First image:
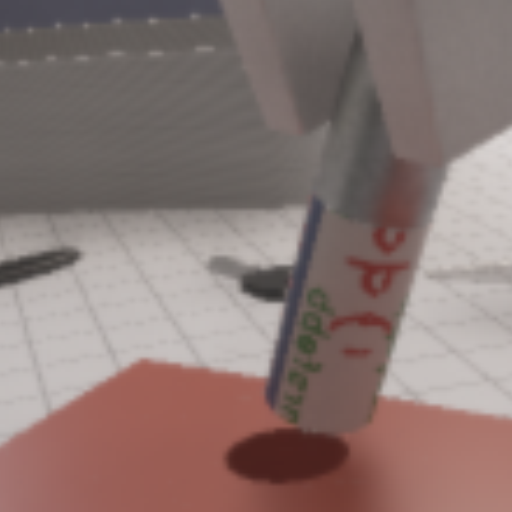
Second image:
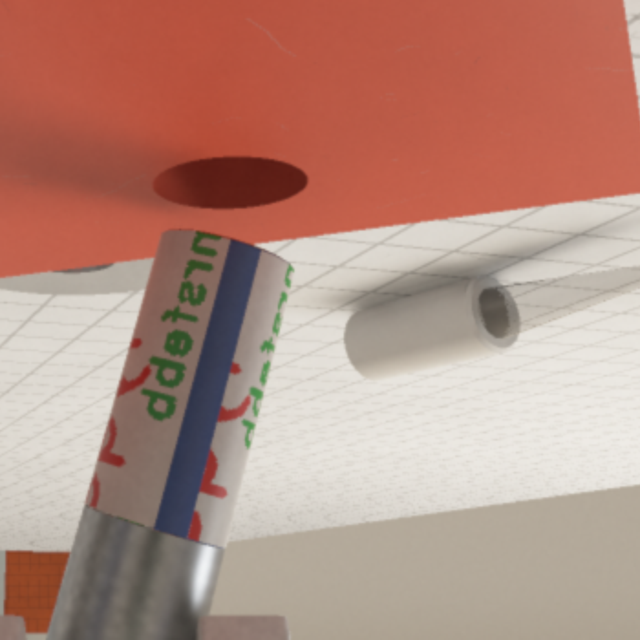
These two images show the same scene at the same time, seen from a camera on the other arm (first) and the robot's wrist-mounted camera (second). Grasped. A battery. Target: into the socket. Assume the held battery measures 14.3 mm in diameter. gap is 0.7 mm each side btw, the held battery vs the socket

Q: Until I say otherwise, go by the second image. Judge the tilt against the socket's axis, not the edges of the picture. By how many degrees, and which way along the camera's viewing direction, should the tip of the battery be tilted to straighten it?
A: 5° away from the camera
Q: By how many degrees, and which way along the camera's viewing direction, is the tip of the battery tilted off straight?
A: 5° toward the camera
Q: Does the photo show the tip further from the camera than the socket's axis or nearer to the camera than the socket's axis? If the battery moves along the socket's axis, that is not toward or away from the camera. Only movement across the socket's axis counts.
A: further
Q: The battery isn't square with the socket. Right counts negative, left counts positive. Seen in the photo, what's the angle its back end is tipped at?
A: 17°
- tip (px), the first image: (318, 403)
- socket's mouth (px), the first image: (286, 454)
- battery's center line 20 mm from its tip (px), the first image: (356, 263)
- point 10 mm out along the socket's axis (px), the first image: (281, 380)
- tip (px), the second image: (228, 249)
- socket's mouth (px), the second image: (229, 184)
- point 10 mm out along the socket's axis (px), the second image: (234, 280)
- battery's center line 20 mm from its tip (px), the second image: (176, 441)
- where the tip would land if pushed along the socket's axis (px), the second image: (226, 201)
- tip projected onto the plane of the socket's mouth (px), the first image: (320, 441)
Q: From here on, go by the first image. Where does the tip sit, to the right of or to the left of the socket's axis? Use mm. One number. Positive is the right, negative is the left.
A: +4.4
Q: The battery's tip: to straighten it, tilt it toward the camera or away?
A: Toward, by 10°.
